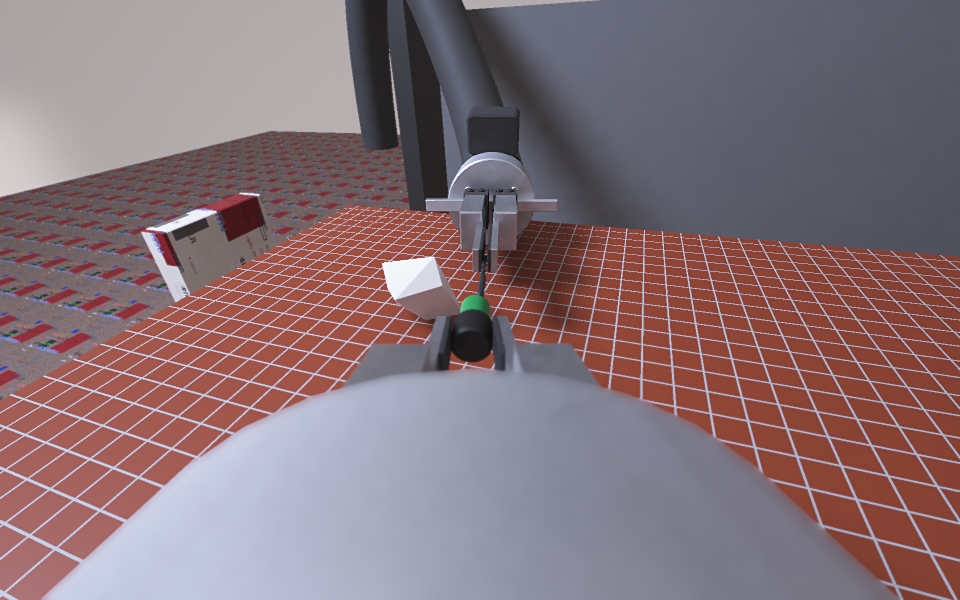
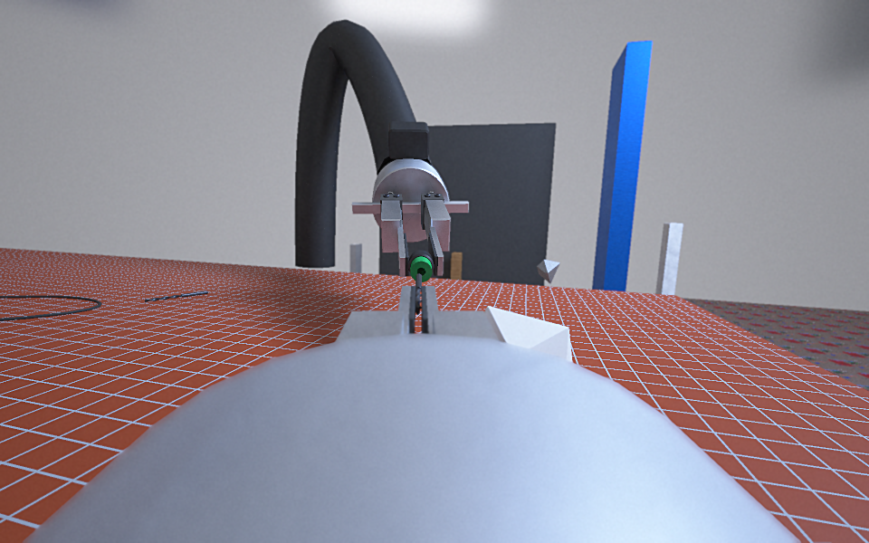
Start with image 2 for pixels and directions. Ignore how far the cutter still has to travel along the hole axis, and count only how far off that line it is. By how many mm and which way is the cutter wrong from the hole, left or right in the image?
1.2 mm left
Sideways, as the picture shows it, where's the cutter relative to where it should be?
Too far left
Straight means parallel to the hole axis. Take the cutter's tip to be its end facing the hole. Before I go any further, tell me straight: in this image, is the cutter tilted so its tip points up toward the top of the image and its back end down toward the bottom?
Yes
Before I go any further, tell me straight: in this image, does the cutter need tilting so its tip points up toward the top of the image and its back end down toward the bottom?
No
